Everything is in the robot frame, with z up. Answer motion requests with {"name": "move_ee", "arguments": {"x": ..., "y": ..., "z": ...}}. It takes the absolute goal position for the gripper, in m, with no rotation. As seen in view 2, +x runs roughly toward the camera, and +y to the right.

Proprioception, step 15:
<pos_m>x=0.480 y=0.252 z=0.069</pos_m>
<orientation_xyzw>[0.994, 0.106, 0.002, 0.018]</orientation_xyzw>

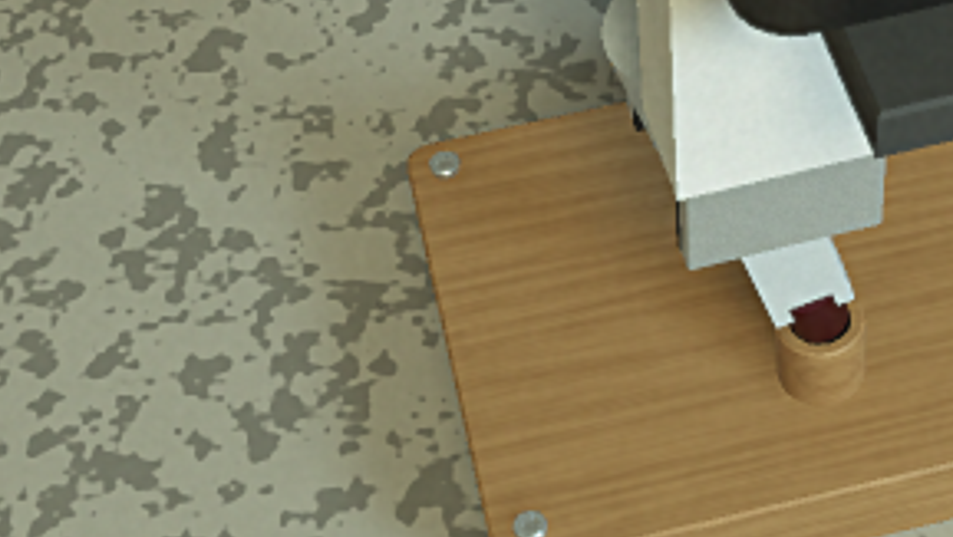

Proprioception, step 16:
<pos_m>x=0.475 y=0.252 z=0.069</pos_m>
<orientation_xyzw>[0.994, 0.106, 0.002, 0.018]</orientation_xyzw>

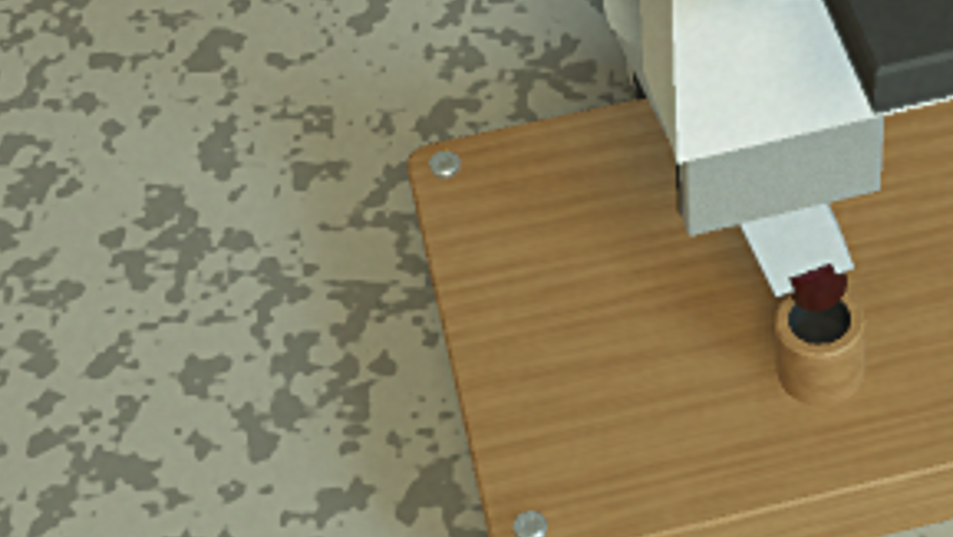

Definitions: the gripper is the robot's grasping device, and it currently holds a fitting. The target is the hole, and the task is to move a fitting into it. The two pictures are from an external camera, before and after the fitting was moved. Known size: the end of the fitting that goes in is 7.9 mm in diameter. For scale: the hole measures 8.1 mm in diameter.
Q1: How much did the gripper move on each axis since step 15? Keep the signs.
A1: x=-0.005 y=0.000 z=0.000

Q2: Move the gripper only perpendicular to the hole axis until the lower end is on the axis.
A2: {"name": "move_ee", "arguments": {"x": 0.475, "y": 0.252, "z": 0.069}}

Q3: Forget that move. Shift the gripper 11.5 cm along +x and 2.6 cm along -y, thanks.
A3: {"name": "move_ee", "arguments": {"x": 0.590, "y": 0.226, "z": 0.069}}
